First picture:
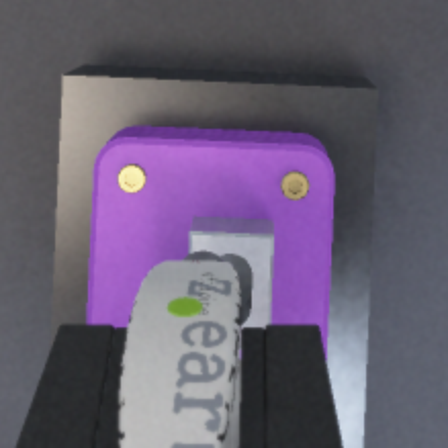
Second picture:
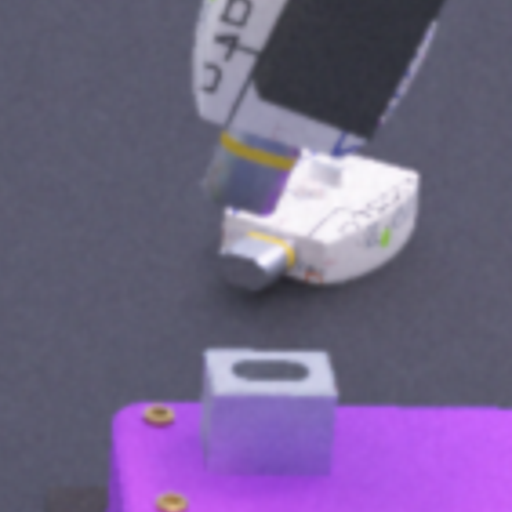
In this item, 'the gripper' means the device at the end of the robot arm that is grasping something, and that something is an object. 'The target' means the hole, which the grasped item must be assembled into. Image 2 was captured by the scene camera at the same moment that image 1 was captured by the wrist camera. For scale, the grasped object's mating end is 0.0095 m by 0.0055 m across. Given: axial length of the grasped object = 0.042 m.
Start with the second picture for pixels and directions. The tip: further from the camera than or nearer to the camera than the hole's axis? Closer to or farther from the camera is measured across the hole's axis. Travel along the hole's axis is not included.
nearer
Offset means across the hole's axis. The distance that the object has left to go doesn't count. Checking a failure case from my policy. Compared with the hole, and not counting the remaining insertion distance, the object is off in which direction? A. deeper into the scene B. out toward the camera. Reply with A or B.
B
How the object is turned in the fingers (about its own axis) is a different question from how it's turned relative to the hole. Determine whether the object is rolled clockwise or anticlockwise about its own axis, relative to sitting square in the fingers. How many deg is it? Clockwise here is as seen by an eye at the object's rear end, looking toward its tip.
0°
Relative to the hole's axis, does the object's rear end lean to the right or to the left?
right
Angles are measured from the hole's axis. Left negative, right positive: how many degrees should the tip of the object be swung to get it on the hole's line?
18°
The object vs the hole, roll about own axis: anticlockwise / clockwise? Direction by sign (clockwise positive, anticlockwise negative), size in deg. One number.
-2
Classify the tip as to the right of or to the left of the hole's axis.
left
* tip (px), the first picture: (203, 286)
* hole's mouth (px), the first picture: (229, 291)
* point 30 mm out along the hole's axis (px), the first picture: (223, 356)
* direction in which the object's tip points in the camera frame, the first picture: [0.02, -0.29, 0.96]
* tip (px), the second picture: (236, 202)
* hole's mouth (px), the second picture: (270, 370)
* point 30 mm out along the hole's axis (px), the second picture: (288, 142)
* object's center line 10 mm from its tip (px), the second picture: (268, 129)
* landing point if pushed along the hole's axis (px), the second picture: (224, 379)
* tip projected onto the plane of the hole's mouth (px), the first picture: (210, 244)
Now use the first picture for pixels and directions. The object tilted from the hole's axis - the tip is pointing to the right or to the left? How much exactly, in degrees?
1° right
